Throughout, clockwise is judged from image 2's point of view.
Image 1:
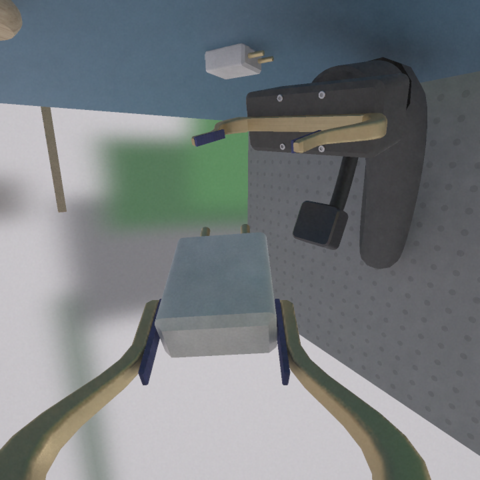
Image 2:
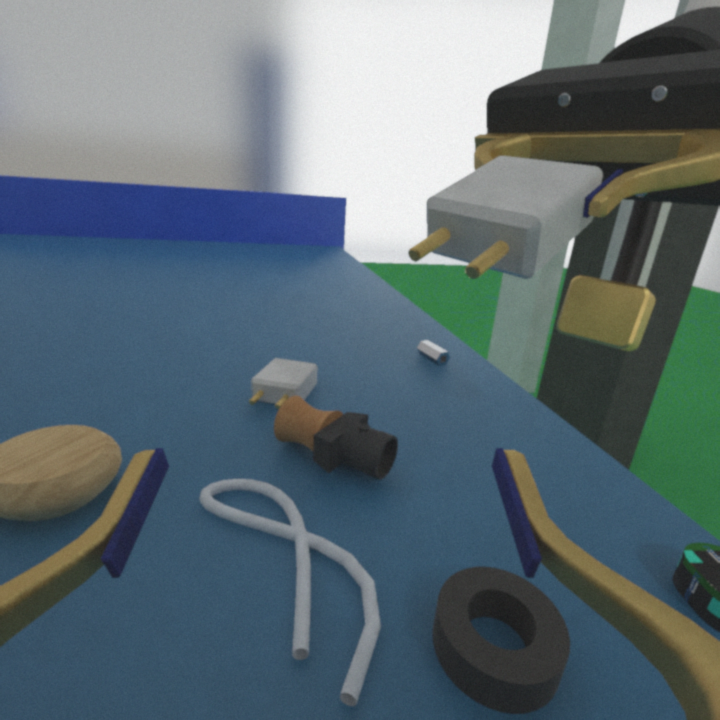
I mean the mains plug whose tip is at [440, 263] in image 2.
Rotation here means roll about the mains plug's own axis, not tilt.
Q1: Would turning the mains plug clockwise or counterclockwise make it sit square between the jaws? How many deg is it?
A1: counterclockwise, 5°
